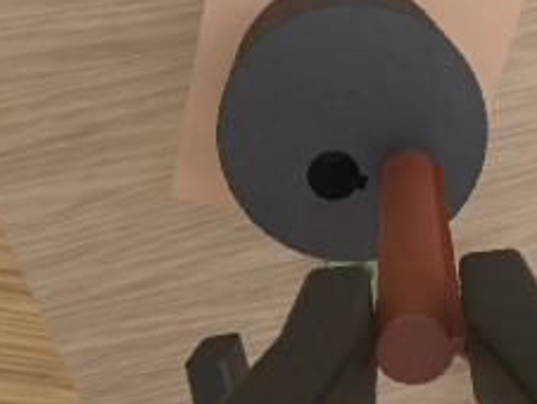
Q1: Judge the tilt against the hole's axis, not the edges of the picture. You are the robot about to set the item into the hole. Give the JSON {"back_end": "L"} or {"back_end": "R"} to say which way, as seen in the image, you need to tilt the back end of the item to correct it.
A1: {"back_end": "R"}

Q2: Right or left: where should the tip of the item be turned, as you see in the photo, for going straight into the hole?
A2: left

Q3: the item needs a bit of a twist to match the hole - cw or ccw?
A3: cw

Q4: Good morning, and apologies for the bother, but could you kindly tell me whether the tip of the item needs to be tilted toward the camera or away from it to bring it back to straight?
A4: Toward

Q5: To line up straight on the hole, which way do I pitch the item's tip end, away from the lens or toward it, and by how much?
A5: Toward the lens, 2°

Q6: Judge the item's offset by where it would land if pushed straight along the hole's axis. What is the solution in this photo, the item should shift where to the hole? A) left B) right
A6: A

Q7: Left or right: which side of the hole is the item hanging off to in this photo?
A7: right

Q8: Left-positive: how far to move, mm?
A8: 17 mm
